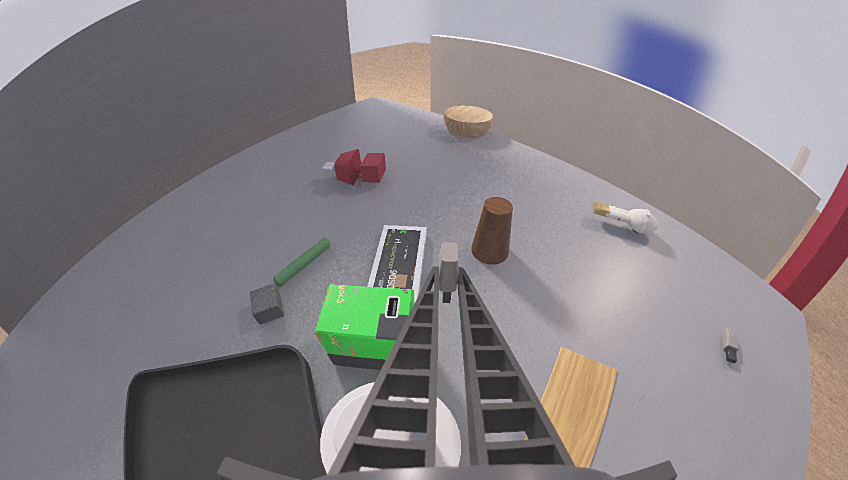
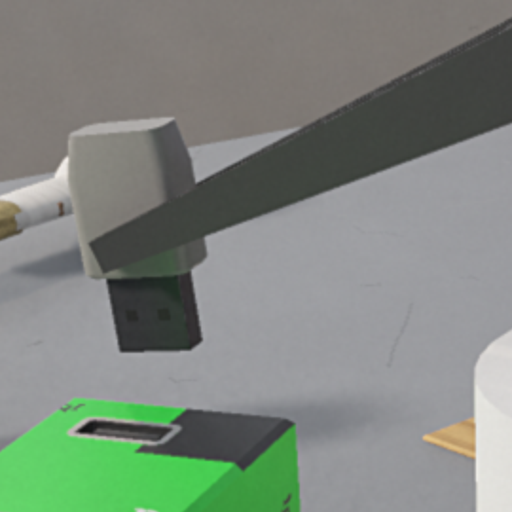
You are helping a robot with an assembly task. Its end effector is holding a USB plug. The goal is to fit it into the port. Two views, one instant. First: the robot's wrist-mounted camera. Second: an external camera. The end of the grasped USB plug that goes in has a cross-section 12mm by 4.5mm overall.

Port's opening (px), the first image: (392, 306)
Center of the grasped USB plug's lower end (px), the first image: (446, 295)
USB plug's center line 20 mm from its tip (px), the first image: (448, 270)
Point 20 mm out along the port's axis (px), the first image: (388, 285)
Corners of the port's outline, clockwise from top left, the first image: (389, 297), (398, 297), (395, 316), (386, 316)
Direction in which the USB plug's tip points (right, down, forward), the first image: [-0.01, 0.77, 0.64]
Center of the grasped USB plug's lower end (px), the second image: (161, 347)
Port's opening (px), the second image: (123, 430)
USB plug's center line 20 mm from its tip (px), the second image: (137, 214)
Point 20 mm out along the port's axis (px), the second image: (109, 285)
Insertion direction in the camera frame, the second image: [0.07, 0.91, 0.42]
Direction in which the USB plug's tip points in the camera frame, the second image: [0.16, 0.92, 0.37]
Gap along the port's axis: 1 mm
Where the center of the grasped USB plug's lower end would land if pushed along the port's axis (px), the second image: (161, 352)
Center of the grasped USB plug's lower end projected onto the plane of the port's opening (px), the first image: (446, 296)

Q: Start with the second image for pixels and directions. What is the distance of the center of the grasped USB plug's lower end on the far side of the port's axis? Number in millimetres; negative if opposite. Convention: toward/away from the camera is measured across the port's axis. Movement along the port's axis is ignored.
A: 30

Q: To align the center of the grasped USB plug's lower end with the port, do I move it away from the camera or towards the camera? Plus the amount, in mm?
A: 30 mm towards

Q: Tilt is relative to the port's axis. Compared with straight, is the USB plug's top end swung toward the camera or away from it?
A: The top end is swung away from the camera.

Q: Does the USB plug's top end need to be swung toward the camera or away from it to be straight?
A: The top end needs to be swung toward the camera.

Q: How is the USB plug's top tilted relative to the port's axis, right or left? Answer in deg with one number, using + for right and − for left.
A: -5

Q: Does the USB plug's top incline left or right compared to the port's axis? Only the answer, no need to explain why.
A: Left

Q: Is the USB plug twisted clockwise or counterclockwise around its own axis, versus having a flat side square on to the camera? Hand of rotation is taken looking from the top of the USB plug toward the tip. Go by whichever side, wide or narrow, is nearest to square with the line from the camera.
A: Clockwise

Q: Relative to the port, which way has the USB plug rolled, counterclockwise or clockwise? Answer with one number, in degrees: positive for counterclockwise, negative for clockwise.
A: 1
